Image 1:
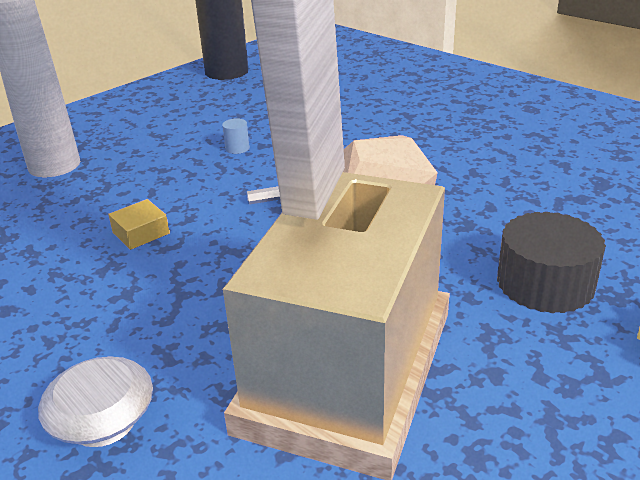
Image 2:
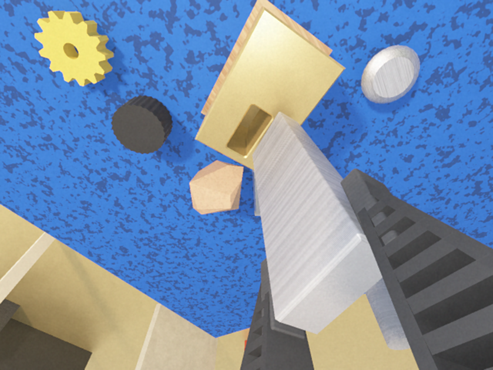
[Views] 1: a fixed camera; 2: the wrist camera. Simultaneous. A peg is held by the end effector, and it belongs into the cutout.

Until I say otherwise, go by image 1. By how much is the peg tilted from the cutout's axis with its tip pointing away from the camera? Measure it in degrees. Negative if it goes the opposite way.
7.6
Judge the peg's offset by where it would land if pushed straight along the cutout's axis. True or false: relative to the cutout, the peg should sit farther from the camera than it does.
True
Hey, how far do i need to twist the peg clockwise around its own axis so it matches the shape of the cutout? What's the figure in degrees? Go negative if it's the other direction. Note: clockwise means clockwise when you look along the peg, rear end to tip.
1.4
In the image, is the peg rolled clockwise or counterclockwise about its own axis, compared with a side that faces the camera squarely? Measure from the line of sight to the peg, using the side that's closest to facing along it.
Clockwise
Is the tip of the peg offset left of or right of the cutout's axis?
Left
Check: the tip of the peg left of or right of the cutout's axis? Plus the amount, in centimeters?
Left, 1.86 cm
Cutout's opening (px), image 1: [358, 204]
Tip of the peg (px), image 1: [314, 191]
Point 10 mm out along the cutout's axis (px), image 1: [358, 184]
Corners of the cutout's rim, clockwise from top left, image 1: [352, 180], [390, 185], [364, 231], [323, 224]
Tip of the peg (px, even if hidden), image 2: [274, 139]
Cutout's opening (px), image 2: [248, 132]
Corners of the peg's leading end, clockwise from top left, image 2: [279, 112], [295, 122], [269, 162], [253, 154]
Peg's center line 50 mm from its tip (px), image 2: [285, 168]
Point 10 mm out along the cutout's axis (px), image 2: [248, 138]
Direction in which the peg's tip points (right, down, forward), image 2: [-0.03, -0.48, 0.88]
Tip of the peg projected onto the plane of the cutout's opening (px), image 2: [273, 133]
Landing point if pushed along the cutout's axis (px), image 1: [315, 209]
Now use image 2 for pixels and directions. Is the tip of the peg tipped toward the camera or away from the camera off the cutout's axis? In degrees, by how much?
Away, 6.7 deg
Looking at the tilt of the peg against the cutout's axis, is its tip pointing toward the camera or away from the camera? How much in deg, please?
Away, 6.7 deg
